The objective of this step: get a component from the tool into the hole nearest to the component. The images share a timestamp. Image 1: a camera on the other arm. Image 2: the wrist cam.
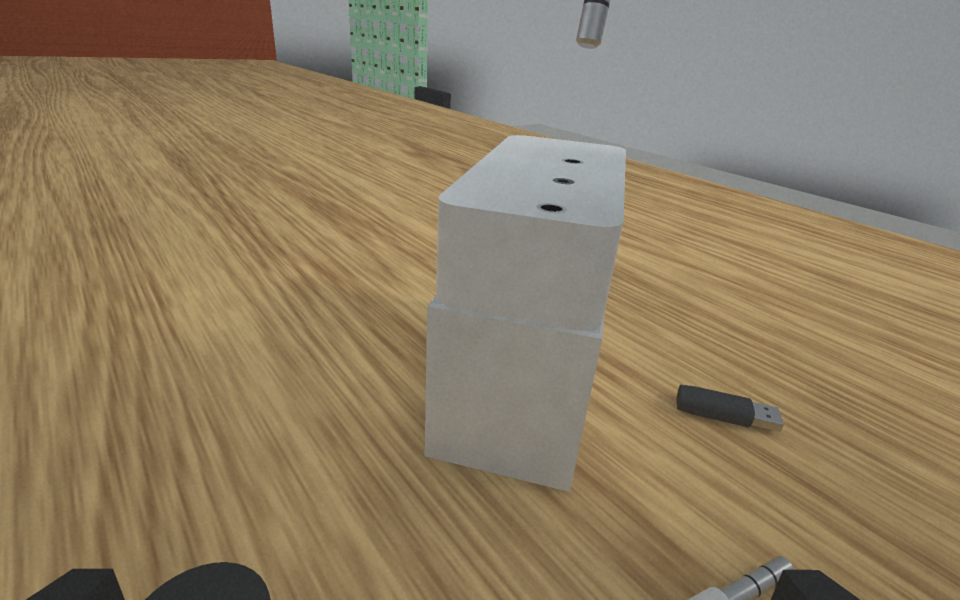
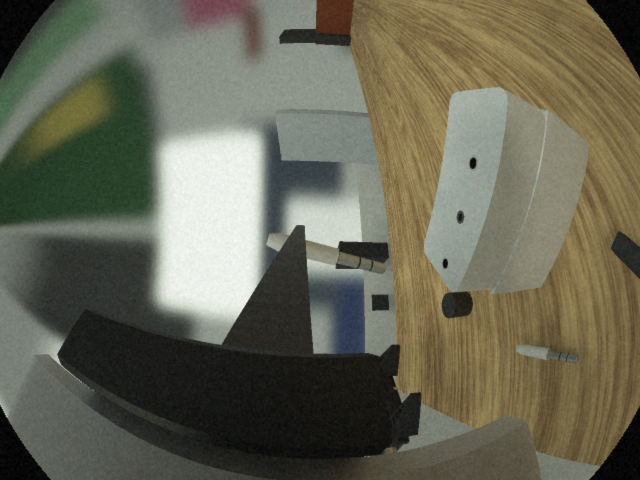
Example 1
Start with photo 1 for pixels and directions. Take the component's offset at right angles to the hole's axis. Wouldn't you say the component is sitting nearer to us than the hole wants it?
Yes

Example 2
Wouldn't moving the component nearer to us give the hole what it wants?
No

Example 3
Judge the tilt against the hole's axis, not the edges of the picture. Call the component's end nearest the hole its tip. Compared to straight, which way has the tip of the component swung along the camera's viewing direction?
Toward the camera

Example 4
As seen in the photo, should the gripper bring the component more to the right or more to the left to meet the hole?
It should bring it more to the left.

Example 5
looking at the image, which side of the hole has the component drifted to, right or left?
right

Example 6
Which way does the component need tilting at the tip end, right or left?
Right

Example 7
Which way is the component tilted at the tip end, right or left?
Left
